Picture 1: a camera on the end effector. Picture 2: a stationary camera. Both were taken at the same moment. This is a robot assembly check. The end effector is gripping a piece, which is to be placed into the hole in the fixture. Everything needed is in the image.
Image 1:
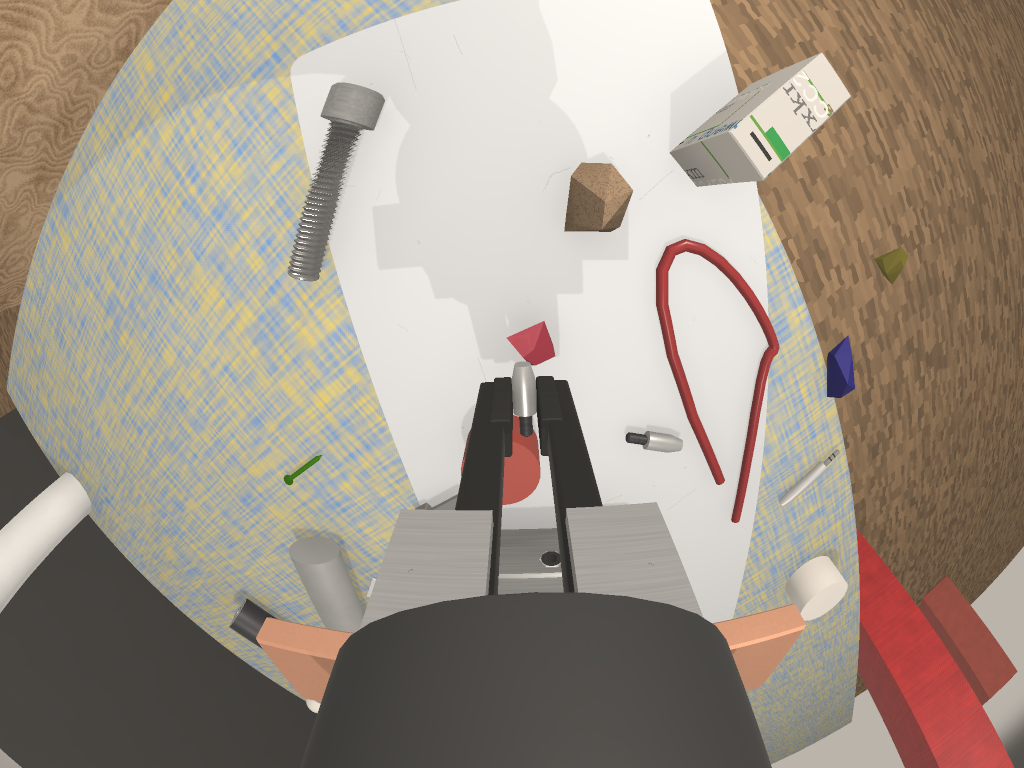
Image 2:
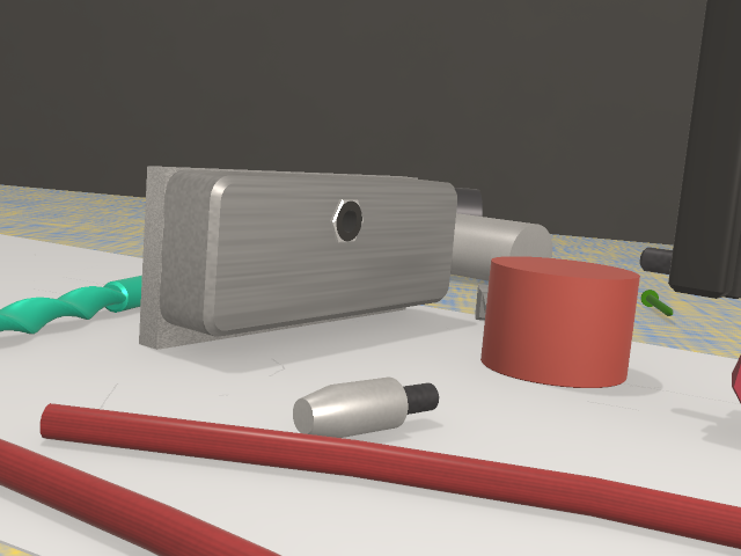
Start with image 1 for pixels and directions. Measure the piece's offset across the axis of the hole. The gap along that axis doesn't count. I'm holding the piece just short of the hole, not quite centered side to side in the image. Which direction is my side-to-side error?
Leftward.
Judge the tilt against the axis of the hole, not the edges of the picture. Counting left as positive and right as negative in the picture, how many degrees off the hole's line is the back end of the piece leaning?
2°
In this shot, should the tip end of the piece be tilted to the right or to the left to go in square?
It should be tilted to the left.
